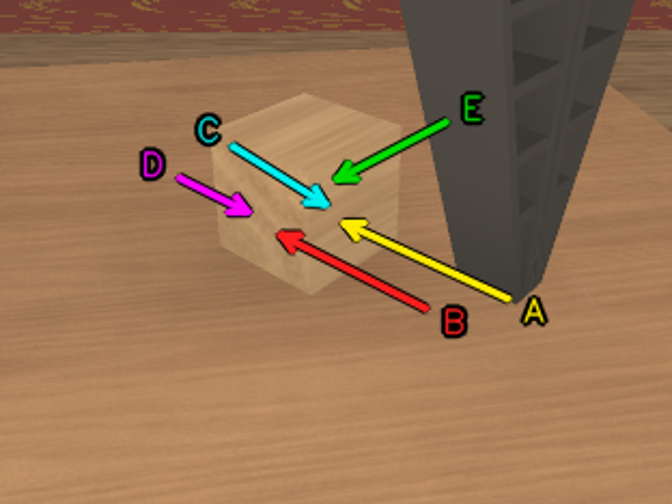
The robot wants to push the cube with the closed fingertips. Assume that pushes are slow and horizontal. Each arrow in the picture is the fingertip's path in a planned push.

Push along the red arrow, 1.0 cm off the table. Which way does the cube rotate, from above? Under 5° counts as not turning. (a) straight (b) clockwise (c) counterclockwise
b

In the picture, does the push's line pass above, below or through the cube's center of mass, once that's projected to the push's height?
Below it

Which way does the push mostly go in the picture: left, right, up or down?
left
